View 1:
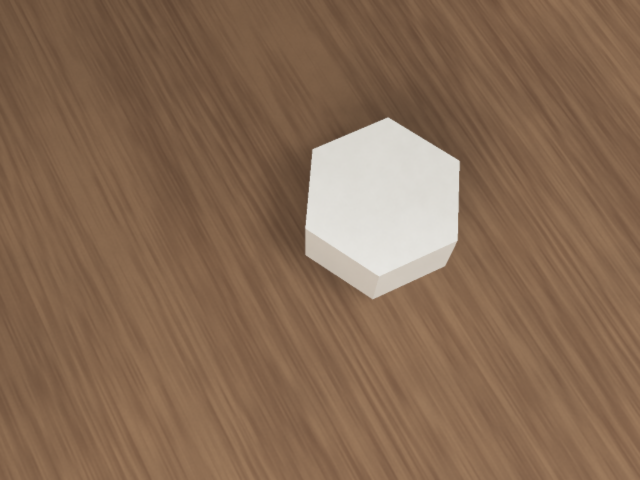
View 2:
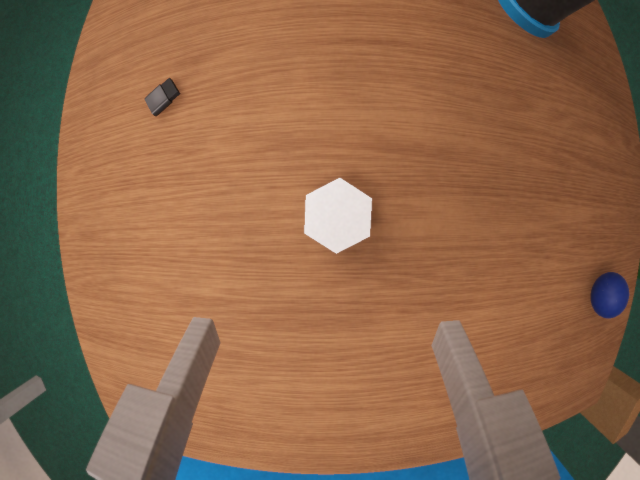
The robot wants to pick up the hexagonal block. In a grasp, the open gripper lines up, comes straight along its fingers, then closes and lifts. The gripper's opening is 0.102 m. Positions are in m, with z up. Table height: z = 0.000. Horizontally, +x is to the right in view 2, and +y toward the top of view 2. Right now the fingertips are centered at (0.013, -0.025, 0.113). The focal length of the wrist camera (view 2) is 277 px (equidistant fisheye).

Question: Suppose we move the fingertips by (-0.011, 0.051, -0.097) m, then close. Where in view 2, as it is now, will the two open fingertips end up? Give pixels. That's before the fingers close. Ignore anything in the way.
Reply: (247, 214) and (379, 215)

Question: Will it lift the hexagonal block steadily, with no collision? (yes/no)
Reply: yes

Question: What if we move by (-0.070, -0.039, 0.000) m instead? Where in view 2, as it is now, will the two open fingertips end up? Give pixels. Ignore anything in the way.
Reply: (126, 372) and (287, 400)

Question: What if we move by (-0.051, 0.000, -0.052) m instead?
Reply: (180, 291) and (327, 299)

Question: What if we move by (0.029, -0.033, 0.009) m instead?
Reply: (278, 401) and (479, 389)

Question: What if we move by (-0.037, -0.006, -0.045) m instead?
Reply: (193, 304) and (349, 311)

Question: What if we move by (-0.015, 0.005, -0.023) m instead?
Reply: (207, 303) and (393, 308)

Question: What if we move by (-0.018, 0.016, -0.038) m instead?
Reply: (211, 277) and (385, 280)

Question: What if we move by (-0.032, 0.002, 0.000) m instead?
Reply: (161, 319) and (368, 332)
